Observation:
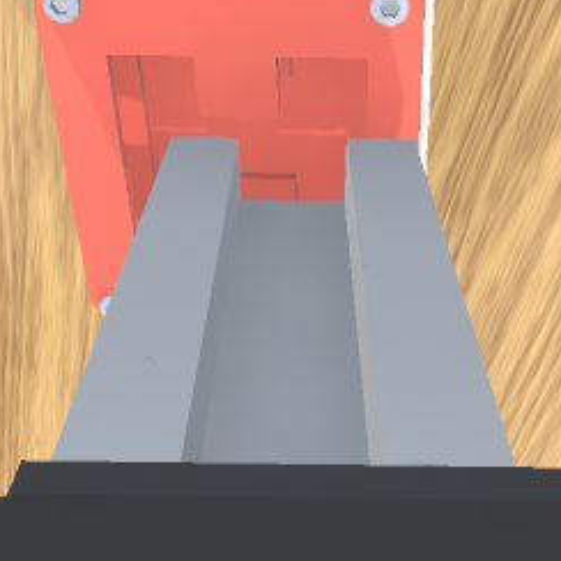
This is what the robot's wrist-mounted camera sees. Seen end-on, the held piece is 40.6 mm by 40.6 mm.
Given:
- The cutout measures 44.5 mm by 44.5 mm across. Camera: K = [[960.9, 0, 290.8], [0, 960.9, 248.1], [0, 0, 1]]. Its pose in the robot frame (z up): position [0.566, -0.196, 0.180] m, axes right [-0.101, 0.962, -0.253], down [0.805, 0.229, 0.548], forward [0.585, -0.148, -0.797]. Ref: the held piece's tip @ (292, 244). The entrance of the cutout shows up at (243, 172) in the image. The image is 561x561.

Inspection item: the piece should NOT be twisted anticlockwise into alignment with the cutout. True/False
False
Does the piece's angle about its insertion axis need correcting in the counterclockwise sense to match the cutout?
Yes.
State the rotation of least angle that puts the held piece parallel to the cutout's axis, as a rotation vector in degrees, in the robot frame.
[6, 9, -1]
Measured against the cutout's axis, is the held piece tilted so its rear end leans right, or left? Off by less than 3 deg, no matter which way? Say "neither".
Right
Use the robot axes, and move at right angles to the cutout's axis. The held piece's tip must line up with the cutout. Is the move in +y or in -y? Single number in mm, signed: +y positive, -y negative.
-10.8
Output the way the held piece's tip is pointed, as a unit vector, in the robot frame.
[0.17, -0.22, -0.96]
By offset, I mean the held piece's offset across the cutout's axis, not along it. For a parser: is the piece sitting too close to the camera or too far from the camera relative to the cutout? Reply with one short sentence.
It is too far from the camera.
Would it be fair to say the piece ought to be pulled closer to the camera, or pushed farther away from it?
pulled
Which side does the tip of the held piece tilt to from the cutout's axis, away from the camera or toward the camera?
Away
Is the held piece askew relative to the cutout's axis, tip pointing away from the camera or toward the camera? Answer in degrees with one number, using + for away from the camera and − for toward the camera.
10
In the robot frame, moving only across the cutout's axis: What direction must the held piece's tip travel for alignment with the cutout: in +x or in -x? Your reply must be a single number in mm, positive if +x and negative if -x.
-7.9
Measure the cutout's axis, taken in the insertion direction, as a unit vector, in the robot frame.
[0.02, -0.13, -0.99]
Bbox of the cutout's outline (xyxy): [109, 55, 367, 277]
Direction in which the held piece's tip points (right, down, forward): [0.01, -0.44, 0.90]
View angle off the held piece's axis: 26 deg
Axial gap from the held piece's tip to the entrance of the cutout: 8.7 mm
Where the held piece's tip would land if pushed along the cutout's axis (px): (297, 218)
